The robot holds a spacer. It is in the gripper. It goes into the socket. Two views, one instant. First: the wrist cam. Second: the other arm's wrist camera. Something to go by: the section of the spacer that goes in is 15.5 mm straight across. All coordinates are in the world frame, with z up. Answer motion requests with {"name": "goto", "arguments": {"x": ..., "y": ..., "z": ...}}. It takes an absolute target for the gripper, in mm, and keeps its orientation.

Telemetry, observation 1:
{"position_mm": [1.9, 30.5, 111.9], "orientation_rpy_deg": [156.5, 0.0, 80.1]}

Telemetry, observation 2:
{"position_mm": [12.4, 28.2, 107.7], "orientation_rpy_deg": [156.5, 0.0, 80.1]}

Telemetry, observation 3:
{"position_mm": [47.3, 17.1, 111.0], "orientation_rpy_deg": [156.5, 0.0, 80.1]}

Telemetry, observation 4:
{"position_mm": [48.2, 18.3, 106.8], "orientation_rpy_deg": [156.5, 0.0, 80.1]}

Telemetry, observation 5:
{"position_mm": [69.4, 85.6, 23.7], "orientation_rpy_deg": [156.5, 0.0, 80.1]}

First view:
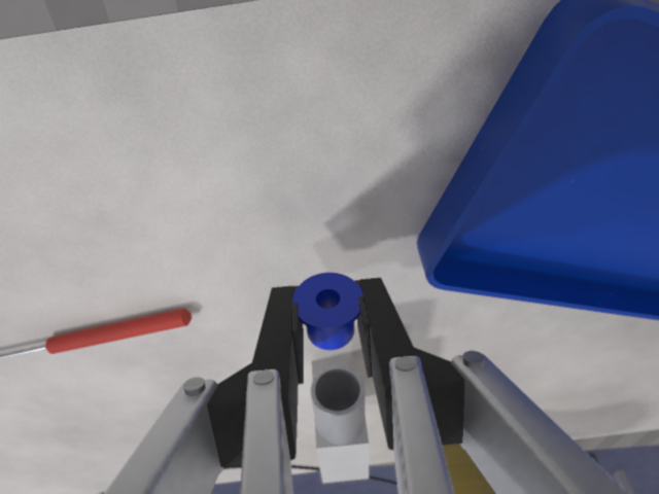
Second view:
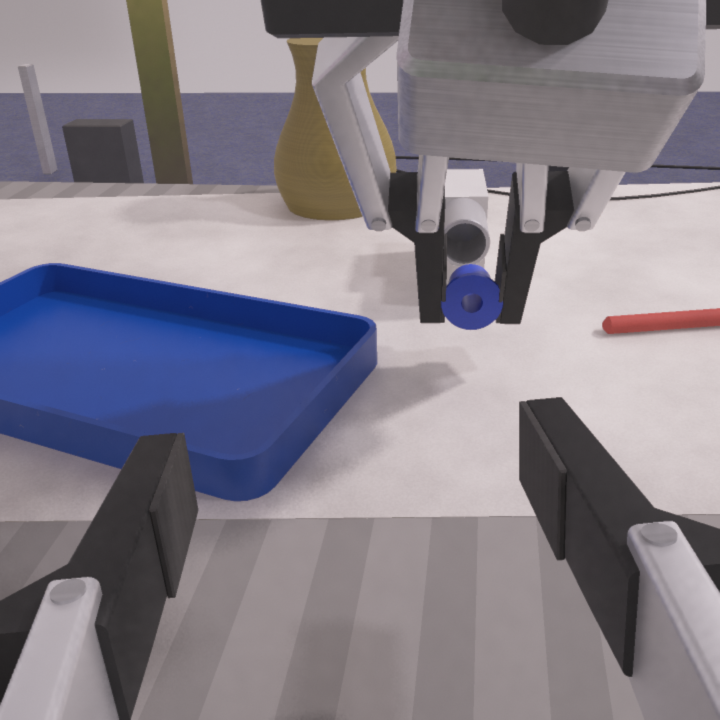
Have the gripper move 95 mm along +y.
{"name": "goto", "arguments": {"x": 69.4, "y": 180.6, "z": 23.7}}
